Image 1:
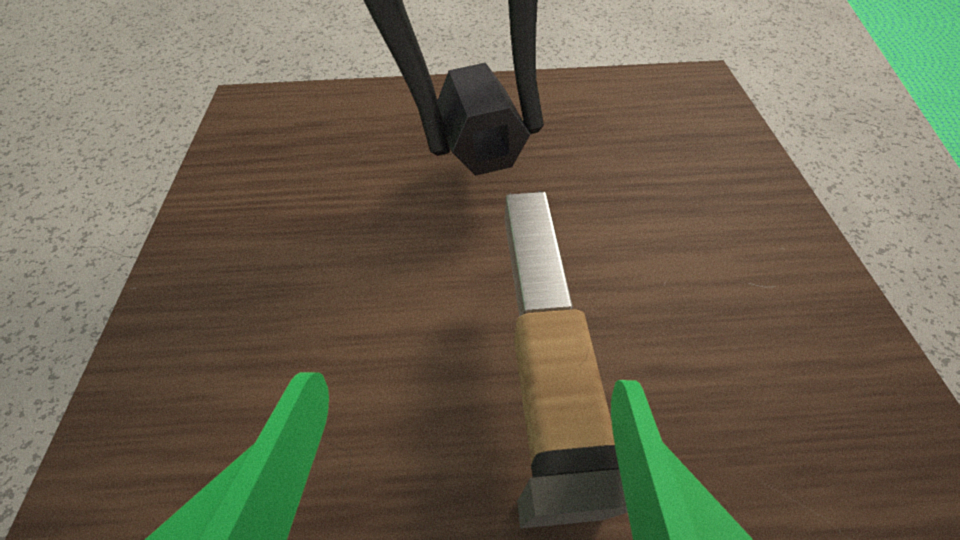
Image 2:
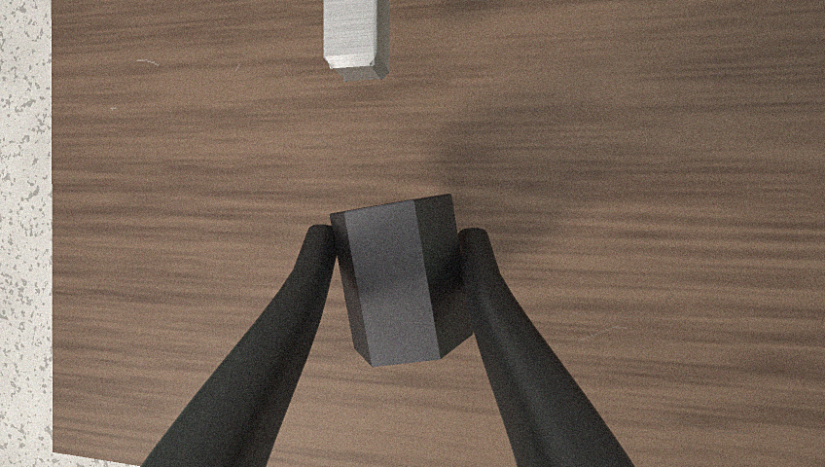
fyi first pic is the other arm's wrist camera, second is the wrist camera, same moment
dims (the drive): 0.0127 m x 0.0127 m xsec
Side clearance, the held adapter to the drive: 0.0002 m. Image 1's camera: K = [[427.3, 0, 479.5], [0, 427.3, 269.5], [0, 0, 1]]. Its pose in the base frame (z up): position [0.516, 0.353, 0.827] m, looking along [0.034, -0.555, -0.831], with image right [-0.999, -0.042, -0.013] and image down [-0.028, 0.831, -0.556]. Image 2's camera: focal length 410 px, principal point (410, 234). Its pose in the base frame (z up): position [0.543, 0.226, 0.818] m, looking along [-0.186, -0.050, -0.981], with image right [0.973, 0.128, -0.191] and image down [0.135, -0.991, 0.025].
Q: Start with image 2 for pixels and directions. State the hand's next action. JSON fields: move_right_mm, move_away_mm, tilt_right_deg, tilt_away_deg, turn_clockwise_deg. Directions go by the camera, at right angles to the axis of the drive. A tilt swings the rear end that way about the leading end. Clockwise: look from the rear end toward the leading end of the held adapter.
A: {"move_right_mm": -7.4, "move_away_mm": 1.1, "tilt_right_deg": -10, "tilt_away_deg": -3, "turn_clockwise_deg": -4}
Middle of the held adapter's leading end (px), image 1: (491, 143)
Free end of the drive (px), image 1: (523, 202)
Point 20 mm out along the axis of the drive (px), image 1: (515, 160)
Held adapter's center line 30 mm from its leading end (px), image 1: (473, 102)
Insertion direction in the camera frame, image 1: [0.08, 0.83, -0.56]
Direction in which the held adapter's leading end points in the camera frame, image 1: [0.24, 0.75, -0.62]
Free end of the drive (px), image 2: (357, 73)
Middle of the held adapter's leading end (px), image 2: (388, 203)
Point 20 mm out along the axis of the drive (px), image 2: (357, 158)
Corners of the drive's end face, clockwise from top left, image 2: (328, 67), (373, 63), (384, 79), (344, 82)
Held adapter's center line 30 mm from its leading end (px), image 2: (409, 324)
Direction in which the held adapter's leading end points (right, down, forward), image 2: [-0.17, -0.98, -0.09]
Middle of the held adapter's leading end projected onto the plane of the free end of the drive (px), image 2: (389, 73)
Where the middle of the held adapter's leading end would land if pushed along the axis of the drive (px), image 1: (501, 206)
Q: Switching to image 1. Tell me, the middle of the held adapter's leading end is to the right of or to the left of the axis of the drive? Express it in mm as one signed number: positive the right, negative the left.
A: -7
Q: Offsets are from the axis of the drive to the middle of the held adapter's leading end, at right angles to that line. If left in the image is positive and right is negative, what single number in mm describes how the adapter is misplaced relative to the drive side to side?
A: +7 mm
